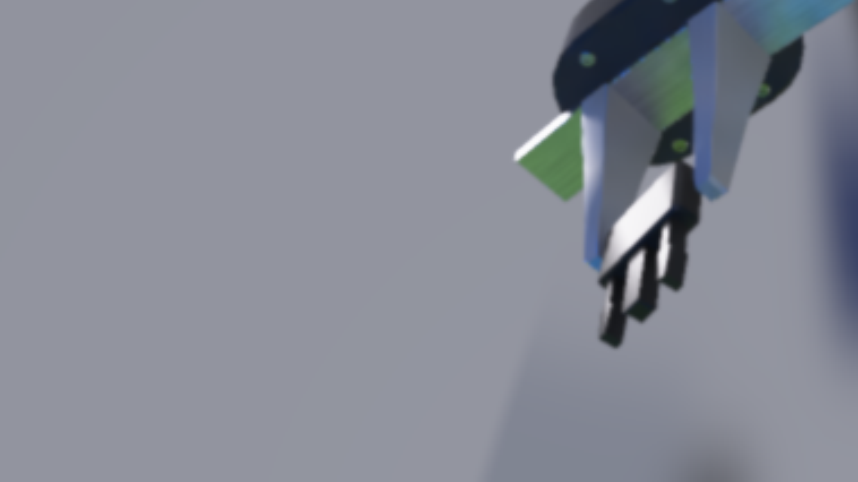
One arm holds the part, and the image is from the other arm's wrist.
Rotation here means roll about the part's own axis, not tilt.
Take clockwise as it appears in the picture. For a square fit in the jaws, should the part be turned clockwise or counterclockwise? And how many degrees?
Clockwise, 10 degrees
